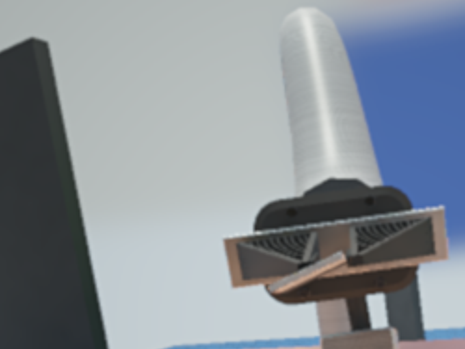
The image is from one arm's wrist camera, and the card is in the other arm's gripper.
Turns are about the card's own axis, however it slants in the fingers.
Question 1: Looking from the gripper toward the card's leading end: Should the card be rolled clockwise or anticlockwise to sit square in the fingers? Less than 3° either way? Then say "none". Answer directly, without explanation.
Anticlockwise
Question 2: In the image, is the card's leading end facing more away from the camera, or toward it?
Toward
